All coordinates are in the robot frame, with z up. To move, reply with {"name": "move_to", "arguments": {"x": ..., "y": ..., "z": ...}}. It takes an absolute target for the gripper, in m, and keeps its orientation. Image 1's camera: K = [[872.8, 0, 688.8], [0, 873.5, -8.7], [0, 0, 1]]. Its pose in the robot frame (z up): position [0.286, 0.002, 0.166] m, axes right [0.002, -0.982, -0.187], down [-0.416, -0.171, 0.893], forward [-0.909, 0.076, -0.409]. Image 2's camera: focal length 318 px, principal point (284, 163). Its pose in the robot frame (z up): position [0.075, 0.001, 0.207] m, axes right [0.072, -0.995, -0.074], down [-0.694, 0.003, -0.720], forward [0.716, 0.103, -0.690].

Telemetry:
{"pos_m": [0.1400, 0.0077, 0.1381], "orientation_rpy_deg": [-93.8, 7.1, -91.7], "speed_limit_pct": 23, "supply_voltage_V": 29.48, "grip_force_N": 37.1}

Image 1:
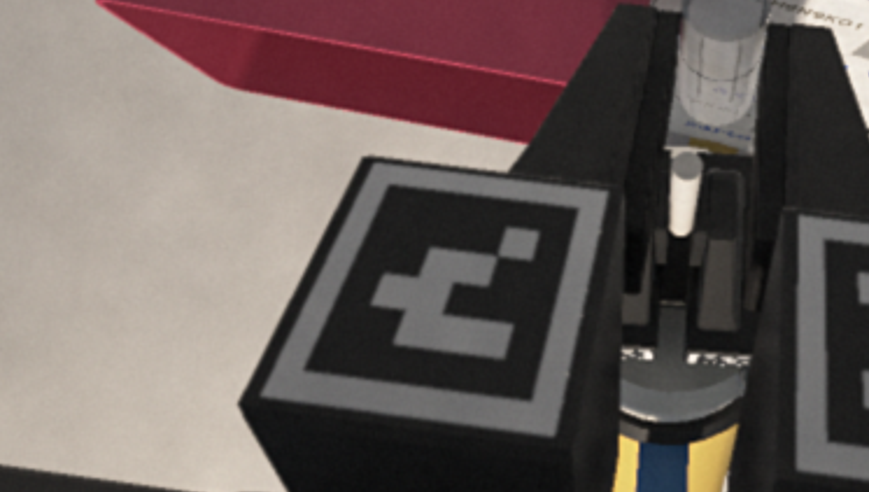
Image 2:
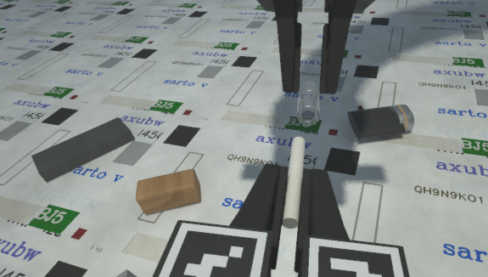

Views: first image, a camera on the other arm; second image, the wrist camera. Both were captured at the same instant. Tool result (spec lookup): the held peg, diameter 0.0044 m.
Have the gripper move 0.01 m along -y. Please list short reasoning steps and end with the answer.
Now at [0.1400, 0.0077, 0.1381]
Move by [0.0000, -0.0100, 0.0000]
x: 0.1400 + 0.0000 = 0.1400
y: 0.0077 - 0.0100 = -0.0023
z: 0.1381 + 0.0000 = 0.1381
Final answer: {"name": "move_to", "arguments": {"x": 0.1400, "y": -0.0023, "z": 0.1381}}
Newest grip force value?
37.1 N
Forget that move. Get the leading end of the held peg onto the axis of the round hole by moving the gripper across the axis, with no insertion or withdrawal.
{"name": "move_to", "arguments": {"x": 0.1397, "y": 0.0050, "z": 0.1352}}
